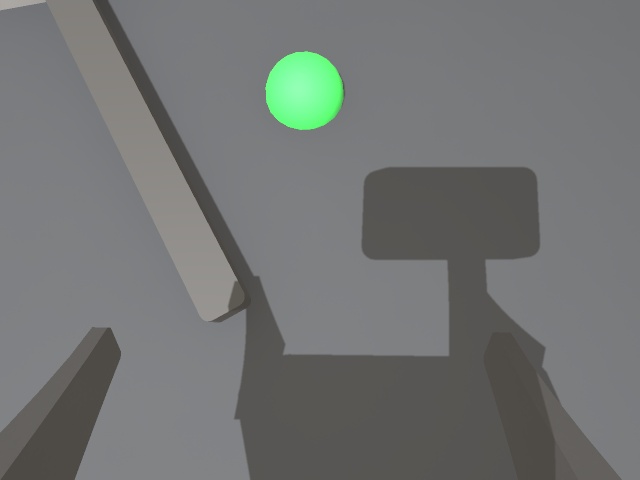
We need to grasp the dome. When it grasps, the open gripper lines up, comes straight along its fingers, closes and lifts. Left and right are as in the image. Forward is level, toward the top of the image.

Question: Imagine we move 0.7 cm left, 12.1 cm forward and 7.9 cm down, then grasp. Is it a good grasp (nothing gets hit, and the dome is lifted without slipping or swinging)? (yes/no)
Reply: yes
